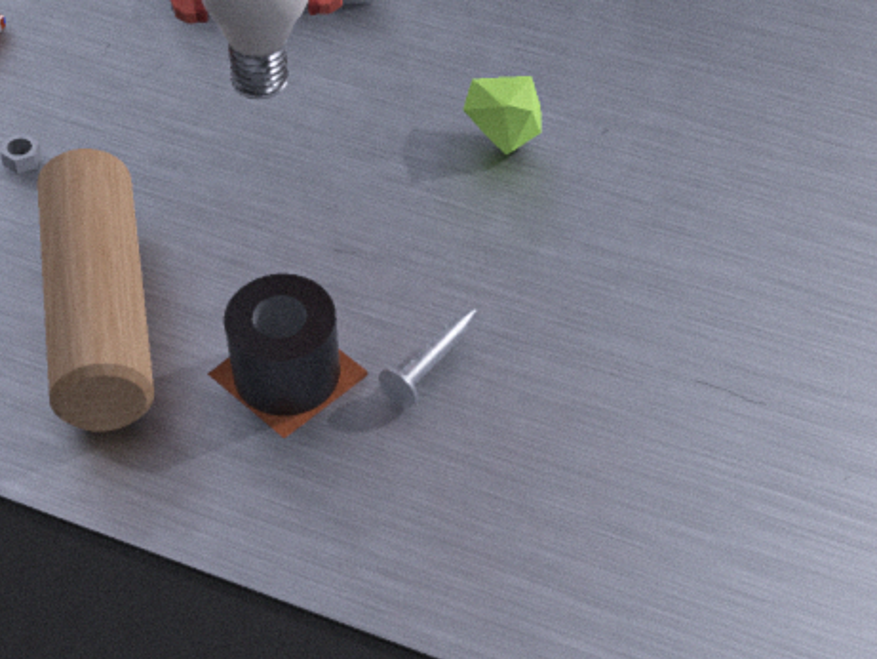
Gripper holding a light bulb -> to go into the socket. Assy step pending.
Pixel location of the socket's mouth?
(279, 316)
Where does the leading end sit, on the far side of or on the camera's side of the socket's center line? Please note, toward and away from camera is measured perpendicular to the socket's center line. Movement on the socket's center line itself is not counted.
Far side
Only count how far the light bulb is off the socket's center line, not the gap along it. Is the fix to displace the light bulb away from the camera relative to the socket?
No
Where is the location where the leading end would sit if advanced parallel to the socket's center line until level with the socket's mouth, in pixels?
(284, 291)
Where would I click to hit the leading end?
(259, 80)
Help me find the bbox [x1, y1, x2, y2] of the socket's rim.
[252, 295, 306, 338]
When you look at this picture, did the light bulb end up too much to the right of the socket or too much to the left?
right
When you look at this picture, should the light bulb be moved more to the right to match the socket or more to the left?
left
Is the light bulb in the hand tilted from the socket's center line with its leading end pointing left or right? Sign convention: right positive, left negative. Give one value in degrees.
-3
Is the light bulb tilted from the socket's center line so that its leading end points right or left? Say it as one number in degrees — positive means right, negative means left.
-3
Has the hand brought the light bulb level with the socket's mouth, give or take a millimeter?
No
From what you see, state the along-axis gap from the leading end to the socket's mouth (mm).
67.1 mm
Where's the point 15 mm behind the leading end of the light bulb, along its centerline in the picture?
(256, 23)
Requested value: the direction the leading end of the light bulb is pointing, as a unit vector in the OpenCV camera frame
[0.01, 0.56, 0.83]
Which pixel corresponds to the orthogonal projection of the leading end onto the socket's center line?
(253, 108)
